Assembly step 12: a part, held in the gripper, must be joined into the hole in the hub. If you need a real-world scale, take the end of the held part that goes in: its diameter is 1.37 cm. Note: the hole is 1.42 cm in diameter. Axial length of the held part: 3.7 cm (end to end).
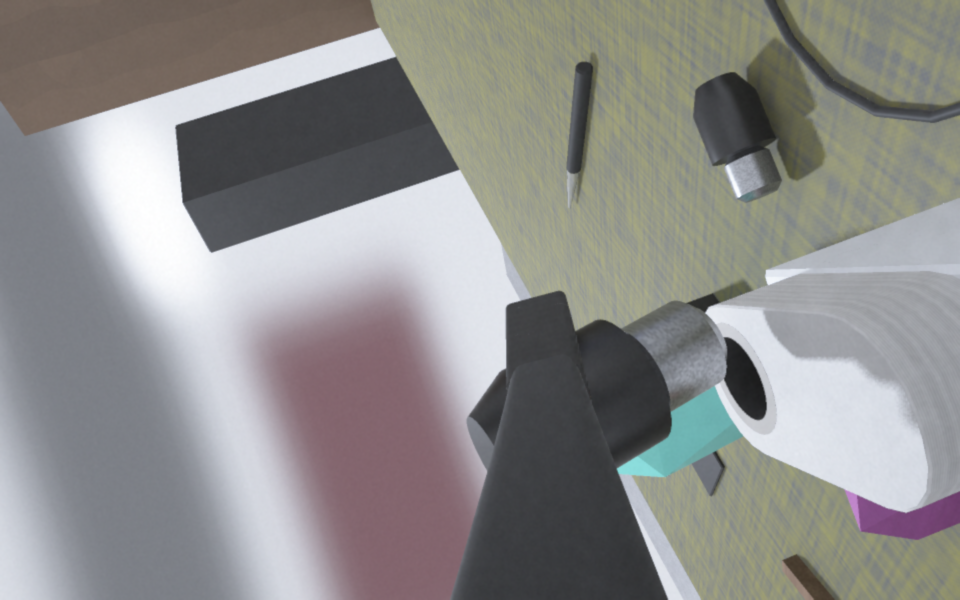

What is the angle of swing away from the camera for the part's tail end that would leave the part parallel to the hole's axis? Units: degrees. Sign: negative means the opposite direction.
8
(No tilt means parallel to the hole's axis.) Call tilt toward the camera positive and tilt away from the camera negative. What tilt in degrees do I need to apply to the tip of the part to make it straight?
+8°
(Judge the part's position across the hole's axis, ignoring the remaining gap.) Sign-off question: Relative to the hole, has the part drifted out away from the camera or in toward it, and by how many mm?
In toward the camera, 11 mm
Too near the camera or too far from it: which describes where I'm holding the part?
Too near the camera.
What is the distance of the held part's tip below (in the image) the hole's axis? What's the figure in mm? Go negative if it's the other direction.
-8
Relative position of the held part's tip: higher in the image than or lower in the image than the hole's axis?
Higher
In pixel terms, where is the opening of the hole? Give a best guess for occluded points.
(741, 378)
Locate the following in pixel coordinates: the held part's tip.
(704, 336)
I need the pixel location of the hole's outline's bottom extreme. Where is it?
(759, 420)
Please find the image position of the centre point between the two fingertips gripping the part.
(562, 397)
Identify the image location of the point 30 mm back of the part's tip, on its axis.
(532, 434)
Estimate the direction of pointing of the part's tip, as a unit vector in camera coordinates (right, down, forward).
[0.86, -0.43, 0.29]
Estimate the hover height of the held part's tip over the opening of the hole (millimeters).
7 mm
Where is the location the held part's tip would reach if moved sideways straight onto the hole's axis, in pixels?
(701, 394)
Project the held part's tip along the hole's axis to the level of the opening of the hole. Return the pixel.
(747, 319)
